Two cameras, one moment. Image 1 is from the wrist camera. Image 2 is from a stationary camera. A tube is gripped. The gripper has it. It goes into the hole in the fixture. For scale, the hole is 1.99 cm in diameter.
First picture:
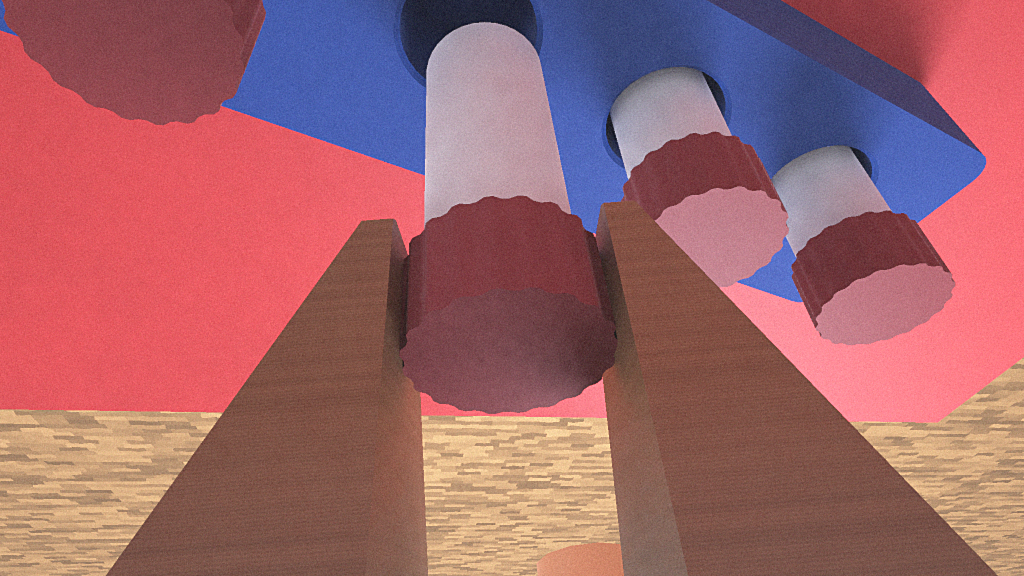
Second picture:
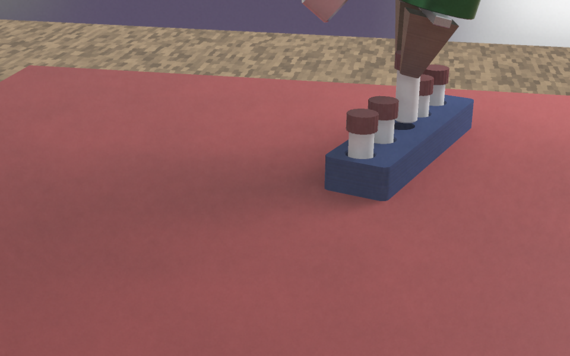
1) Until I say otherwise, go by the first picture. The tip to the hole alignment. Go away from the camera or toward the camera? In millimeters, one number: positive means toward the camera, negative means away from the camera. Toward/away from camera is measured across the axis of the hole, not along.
4.0
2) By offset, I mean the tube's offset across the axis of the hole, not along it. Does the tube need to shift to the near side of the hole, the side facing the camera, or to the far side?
near
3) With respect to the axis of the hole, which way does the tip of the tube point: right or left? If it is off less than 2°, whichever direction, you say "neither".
neither
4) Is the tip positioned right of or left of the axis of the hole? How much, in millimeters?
1.9 mm right
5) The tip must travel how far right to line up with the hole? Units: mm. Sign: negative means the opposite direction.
-1.9
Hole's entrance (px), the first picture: (469, 36)
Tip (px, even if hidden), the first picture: (484, 74)
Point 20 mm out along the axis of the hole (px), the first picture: (472, 117)
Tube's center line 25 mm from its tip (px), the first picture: (494, 186)
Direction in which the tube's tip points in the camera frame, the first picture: [-0.08, -0.76, 0.65]
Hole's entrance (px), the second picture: (400, 125)
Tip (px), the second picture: (405, 120)
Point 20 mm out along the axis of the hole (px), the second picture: (401, 99)
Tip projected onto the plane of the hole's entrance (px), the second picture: (405, 124)
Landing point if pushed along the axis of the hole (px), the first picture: (483, 61)
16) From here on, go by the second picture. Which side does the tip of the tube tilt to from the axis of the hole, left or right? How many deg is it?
0°
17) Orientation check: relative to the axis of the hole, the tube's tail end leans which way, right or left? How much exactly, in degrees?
0°
